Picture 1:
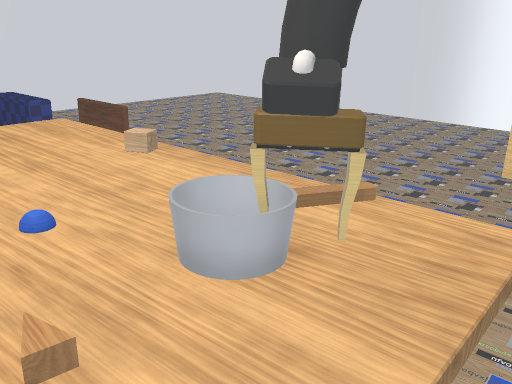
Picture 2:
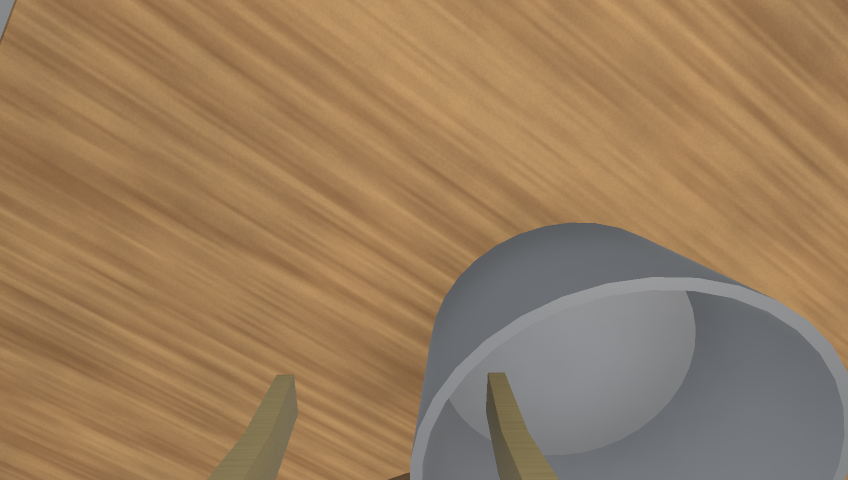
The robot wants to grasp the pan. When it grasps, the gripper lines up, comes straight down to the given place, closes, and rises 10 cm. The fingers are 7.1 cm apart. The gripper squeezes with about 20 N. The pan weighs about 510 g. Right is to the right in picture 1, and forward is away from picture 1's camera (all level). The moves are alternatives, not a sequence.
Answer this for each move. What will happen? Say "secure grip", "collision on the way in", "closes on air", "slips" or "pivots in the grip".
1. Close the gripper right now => secure grip
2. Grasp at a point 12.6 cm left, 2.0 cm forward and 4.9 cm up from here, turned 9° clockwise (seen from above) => closes on air
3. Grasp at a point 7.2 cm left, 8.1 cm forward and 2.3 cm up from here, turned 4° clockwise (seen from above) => closes on air
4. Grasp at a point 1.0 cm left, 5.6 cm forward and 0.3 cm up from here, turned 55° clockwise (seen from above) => collision on the way in
